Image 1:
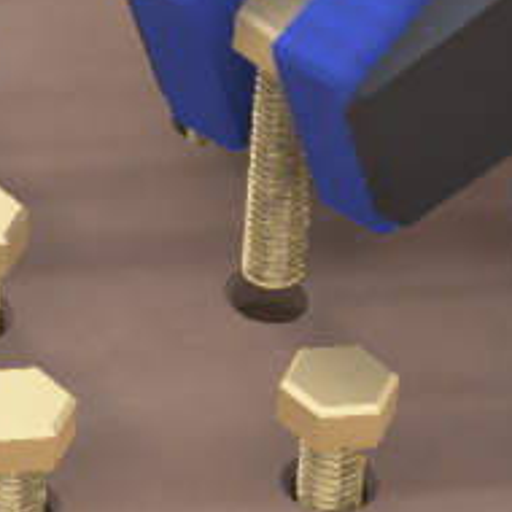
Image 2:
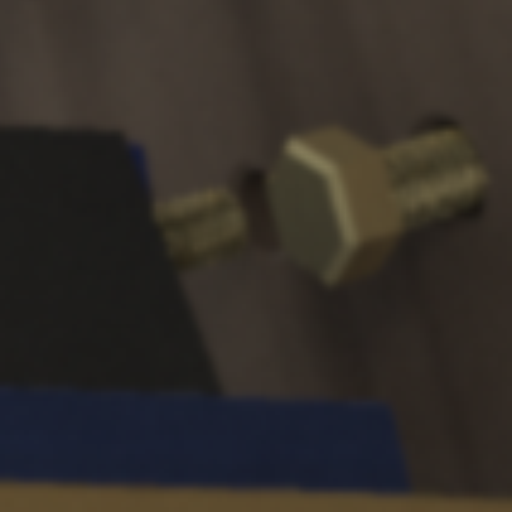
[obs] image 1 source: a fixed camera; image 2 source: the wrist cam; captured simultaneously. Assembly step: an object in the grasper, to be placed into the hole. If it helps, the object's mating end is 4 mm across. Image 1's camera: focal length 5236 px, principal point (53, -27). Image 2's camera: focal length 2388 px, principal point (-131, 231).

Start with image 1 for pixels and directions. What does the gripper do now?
It's lined up and straight, so push it straight in.
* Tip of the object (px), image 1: (272, 270)
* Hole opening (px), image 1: (270, 293)
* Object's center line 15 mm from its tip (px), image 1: (288, 75)
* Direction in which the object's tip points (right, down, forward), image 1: [-0.04, 0.82, 0.57]
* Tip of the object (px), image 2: (228, 222)
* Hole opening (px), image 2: (256, 214)
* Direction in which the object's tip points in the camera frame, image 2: [0.90, -0.25, 0.37]
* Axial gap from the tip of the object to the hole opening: 2 mm
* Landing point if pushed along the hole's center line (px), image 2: (256, 214)
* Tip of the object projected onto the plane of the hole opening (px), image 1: (270, 293)
